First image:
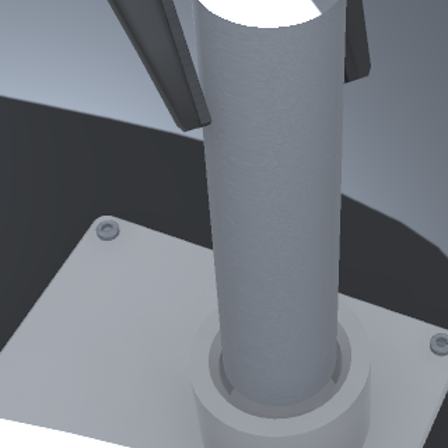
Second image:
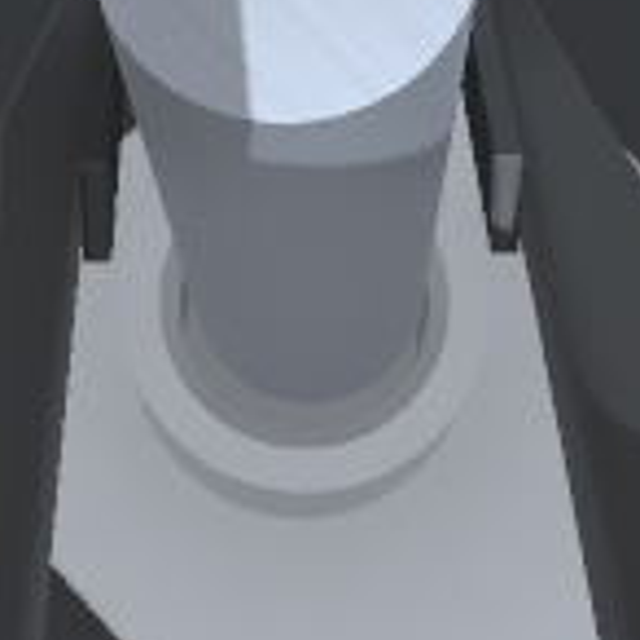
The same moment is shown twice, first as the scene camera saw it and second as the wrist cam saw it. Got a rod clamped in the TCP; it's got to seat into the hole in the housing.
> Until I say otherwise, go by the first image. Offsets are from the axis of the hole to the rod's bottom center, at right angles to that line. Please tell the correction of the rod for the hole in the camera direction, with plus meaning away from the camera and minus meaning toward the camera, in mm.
+1.1 mm
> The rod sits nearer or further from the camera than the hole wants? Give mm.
Nearer, 1.1 mm.
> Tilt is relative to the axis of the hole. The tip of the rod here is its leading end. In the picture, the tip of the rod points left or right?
left
